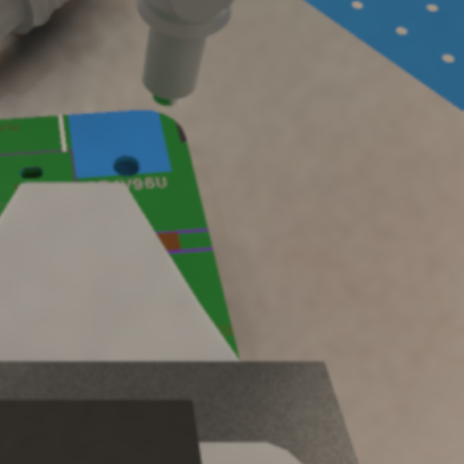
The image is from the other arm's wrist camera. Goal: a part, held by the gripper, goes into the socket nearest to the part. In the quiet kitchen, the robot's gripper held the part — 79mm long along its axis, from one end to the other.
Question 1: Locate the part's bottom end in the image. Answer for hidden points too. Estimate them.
(166, 95)
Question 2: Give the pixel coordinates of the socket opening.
(126, 166)
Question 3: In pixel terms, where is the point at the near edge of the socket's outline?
(125, 176)
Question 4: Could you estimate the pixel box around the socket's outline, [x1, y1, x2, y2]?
[112, 155, 140, 176]
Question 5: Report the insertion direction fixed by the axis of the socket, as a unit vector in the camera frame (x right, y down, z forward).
[0.00, 0.55, 0.83]
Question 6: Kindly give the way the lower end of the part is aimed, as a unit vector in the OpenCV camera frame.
[-0.03, 0.53, 0.85]
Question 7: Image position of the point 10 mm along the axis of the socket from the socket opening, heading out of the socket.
(128, 142)
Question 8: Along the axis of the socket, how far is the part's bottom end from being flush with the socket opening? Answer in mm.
29.8 mm
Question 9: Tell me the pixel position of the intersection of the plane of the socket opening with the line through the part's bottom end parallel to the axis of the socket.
(155, 170)
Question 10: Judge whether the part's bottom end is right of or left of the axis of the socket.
right
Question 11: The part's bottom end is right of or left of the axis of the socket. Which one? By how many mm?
8.7 mm right
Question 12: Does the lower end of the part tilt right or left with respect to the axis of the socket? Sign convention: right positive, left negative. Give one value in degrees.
-2
